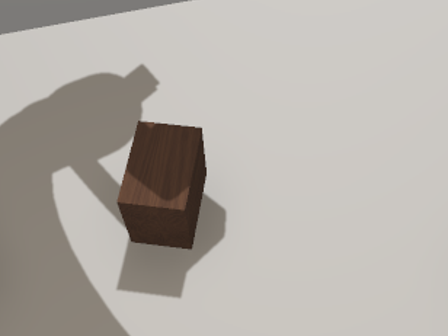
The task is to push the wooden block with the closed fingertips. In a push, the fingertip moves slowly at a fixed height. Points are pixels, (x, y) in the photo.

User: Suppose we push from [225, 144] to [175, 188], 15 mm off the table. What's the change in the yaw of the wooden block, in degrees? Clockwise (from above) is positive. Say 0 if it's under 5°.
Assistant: 0
